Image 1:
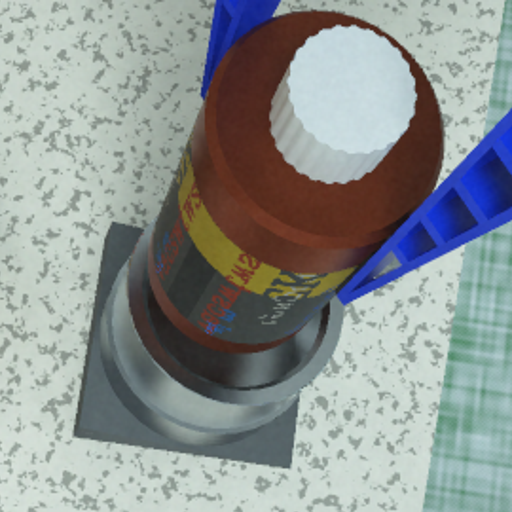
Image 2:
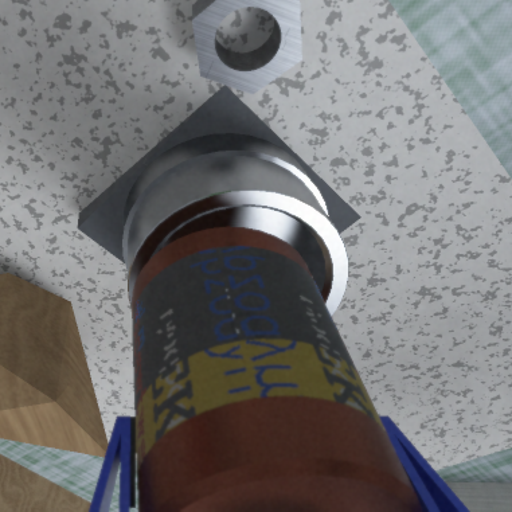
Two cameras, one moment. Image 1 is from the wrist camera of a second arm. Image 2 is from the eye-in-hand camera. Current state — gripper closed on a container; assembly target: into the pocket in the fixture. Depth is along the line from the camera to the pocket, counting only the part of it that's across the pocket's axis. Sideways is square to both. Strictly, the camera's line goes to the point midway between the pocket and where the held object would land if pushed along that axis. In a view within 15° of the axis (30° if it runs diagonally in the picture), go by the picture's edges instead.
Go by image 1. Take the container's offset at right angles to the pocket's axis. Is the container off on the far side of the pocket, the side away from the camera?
Yes
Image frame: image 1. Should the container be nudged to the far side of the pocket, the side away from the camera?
No
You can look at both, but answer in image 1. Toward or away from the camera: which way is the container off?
Away from the camera
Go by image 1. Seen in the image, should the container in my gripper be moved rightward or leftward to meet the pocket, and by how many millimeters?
Rightward, 6.1 mm
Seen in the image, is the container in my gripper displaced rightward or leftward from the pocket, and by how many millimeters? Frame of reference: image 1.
Leftward, 6.1 mm
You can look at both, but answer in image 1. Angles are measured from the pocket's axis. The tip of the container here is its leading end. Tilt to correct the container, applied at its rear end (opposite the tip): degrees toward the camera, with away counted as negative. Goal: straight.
-3.6°
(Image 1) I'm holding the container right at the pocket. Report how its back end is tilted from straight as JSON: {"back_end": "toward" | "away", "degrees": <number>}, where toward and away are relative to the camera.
{"back_end": "toward", "degrees": 3.6}
